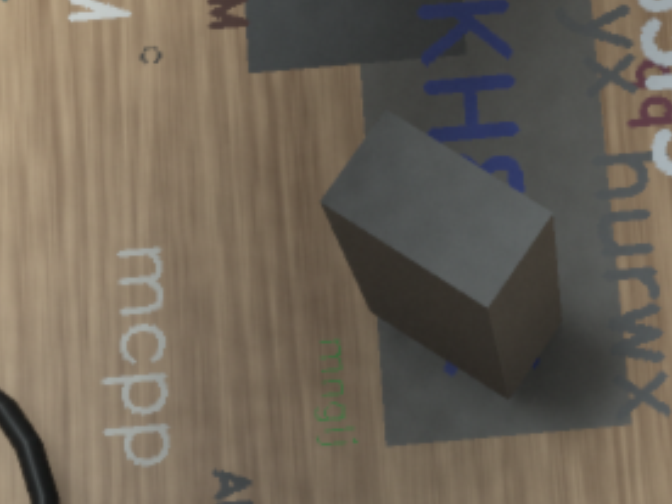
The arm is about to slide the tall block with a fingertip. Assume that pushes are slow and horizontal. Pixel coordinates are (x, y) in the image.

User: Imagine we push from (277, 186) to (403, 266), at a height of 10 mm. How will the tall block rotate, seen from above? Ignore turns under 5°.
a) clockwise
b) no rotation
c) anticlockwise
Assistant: b

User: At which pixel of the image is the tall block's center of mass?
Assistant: (452, 267)

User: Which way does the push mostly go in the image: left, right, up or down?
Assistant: right
